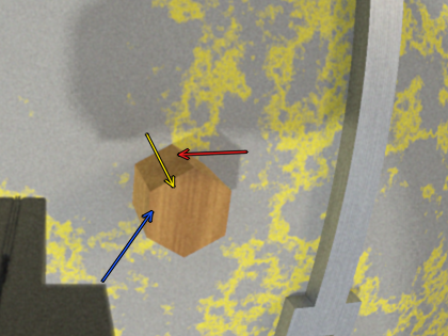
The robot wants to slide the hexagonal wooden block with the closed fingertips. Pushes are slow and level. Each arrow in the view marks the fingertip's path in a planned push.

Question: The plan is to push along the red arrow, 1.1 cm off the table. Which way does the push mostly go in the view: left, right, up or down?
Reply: left

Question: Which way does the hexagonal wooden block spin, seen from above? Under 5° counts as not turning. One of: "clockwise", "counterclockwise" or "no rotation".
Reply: counterclockwise
